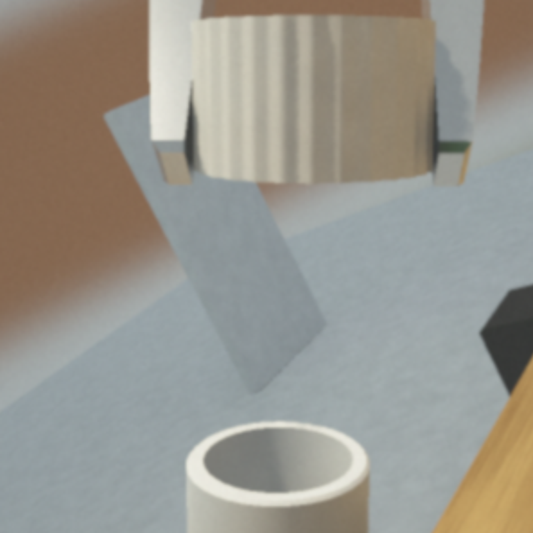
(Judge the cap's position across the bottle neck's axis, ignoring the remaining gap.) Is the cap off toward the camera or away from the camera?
away from the camera
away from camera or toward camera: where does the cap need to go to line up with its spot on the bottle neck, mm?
toward camera, 11.8 mm
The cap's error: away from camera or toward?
Away from the camera.
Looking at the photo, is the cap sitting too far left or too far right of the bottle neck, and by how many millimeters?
Too far right, 3.5 mm
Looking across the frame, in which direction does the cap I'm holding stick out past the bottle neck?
To the right.
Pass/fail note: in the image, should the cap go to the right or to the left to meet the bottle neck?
To the left
